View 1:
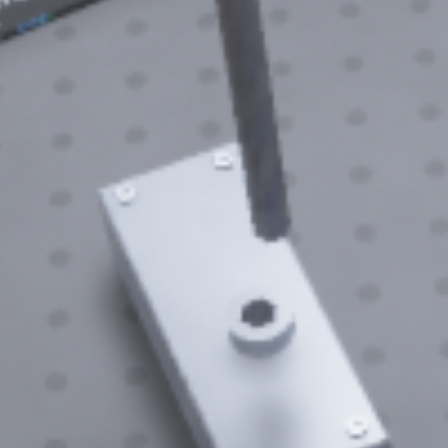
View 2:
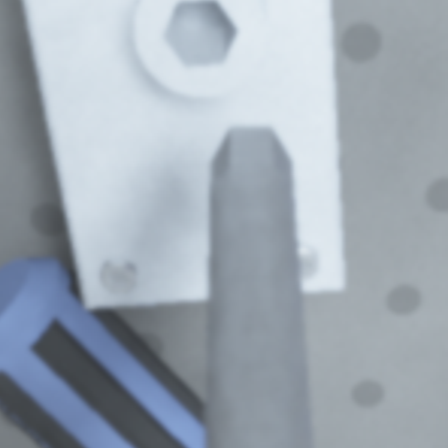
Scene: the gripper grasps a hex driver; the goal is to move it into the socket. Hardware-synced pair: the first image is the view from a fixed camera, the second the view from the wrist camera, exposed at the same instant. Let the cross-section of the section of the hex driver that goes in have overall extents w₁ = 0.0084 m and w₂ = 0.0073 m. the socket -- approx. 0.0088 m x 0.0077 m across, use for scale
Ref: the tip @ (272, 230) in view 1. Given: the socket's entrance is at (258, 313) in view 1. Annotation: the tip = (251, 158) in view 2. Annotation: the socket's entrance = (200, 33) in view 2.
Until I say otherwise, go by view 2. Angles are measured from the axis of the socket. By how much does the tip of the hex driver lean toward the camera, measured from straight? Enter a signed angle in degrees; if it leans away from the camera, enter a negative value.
-4°

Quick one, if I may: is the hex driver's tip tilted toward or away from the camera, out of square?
Away

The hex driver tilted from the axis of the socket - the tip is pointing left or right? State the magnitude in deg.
0°

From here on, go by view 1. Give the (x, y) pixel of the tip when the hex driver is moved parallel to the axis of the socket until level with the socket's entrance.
(284, 307)

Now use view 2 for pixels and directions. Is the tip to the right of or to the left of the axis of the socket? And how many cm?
Right, 0.6 cm

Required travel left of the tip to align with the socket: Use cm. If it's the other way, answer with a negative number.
0.6

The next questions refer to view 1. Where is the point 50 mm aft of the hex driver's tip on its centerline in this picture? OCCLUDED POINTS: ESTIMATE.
(246, 61)

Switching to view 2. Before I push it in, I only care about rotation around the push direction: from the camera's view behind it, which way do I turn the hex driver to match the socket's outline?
Counterclockwise

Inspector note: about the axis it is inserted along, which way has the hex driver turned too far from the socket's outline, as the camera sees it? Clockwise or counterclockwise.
clockwise

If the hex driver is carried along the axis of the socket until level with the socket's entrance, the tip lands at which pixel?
(251, 36)

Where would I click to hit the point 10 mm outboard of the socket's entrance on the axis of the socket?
(198, 74)

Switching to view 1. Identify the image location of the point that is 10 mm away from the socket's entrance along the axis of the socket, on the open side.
(254, 286)

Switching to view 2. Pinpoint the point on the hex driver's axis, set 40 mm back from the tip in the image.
(257, 370)

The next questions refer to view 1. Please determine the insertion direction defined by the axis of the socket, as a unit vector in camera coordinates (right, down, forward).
[0.03, 0.61, 0.79]
